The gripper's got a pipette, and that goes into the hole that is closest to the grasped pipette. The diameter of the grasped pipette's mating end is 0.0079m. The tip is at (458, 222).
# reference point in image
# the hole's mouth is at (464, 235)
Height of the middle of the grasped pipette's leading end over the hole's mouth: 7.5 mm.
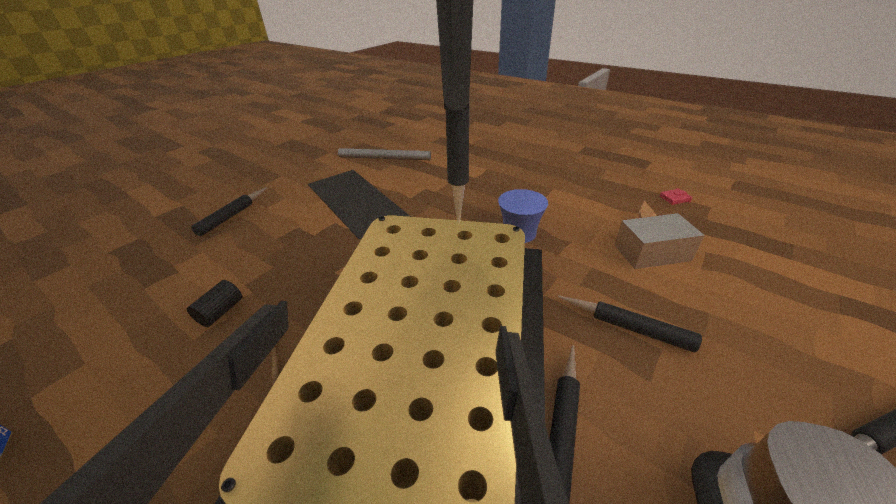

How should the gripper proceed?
Swing the pipette's tail end 6° to the near side, pivoting on its tip. Move the pipette 3.5 mm right and 2.2 mm to the near side. Then guide it straight in.
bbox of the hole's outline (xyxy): [456, 230, 472, 239]
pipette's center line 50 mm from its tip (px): (457, 139)
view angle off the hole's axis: 54°
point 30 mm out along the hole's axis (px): (464, 191)
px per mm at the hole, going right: 1.6
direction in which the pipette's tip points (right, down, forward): [0.03, 0.85, 0.53]
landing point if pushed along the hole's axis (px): (458, 233)
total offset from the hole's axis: 4.2 mm
